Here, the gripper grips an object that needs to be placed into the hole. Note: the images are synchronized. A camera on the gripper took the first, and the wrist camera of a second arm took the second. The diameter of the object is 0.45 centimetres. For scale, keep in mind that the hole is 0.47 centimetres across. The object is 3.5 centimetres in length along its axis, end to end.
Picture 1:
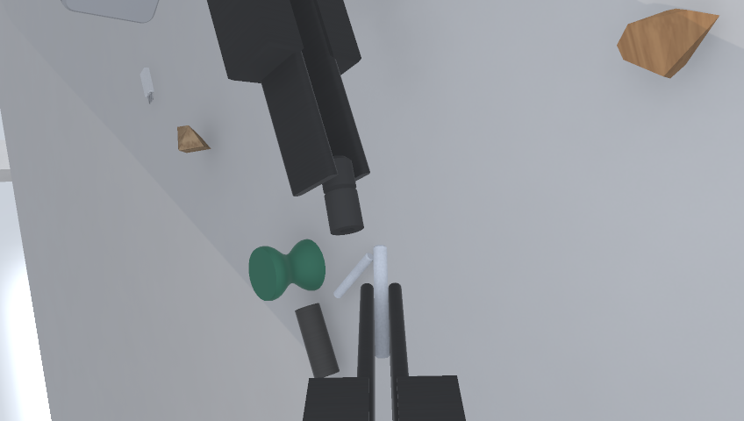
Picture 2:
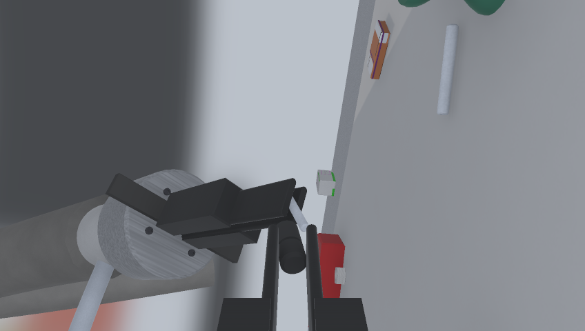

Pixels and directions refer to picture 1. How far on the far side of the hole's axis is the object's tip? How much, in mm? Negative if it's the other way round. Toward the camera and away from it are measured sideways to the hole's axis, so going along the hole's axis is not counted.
+4.4
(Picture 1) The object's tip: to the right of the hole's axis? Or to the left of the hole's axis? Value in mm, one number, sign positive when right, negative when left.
+9.3
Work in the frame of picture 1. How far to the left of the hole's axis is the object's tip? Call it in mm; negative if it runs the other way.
-9.3
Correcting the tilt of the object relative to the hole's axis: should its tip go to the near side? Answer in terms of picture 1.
yes
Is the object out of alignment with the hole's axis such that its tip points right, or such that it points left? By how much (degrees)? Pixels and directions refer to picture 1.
right, 10°
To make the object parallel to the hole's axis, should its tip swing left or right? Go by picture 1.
left
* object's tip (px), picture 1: x=380, y=245
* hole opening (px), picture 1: x=347, y=230
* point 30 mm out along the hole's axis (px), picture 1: x=364, y=325
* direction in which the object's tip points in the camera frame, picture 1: [-0.02, -0.95, 0.32]
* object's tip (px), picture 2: x=305, y=228
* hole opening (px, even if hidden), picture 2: x=285, y=231
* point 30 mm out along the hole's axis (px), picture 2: x=277, y=197
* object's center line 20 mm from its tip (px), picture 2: x=292, y=204
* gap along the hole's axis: 5.9 mm
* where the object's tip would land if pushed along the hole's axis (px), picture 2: x=307, y=235
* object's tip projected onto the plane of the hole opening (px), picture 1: x=376, y=228
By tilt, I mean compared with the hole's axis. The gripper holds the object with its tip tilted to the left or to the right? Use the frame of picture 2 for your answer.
The tip is tilted to the right.
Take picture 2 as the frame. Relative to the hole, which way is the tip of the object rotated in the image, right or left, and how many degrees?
Right, 8 degrees
